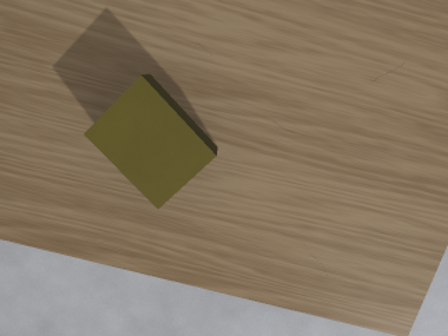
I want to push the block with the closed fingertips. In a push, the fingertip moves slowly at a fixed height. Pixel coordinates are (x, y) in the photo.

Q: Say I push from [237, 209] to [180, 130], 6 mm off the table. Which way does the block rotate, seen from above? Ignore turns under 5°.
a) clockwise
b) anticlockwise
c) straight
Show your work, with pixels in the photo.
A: In the photo, it goes mostly up.
The center of mass is at [154, 141].
The push's line passes right of the center of mass.
Pushing up, right of the center of mass, turns it counterclockwise.
Answer: b
